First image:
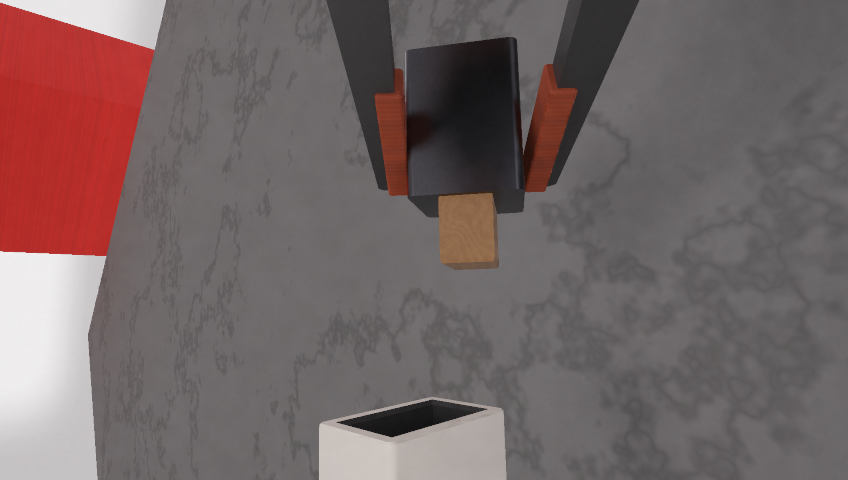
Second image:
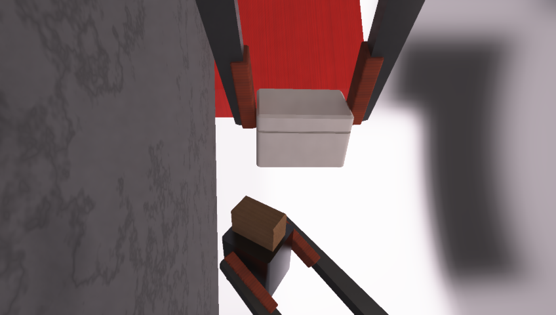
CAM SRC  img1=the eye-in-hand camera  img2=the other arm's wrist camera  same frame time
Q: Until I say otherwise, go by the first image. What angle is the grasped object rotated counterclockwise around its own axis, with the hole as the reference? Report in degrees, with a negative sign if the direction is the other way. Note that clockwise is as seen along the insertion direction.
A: 33
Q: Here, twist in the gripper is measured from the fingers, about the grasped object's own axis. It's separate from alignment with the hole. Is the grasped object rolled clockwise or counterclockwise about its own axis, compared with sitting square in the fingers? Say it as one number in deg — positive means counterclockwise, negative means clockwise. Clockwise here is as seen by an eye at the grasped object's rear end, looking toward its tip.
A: -10
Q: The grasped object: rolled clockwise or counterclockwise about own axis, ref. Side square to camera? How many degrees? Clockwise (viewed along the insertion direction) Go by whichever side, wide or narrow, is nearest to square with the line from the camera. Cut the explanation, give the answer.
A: clockwise, 5°
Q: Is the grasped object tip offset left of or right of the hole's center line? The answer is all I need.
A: right
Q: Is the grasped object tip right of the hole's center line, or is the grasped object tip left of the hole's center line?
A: right
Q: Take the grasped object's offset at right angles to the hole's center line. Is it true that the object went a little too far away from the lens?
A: Yes
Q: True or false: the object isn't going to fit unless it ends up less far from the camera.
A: True
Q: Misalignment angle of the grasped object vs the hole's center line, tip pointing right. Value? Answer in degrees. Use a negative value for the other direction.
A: 0
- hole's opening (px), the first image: (415, 415)
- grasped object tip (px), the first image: (472, 266)
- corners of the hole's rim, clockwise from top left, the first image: (342, 422), (432, 400), (482, 409), (392, 435)
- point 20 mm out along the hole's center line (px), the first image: (413, 324)
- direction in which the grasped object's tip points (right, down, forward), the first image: [0.02, 0.99, -0.13]
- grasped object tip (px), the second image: (258, 211)
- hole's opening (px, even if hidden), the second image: (297, 150)
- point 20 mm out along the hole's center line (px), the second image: (294, 184)
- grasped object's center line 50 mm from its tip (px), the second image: (258, 270)
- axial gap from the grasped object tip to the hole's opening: 33.7 mm
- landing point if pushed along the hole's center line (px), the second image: (258, 156)
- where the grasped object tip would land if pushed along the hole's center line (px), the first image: (477, 404)
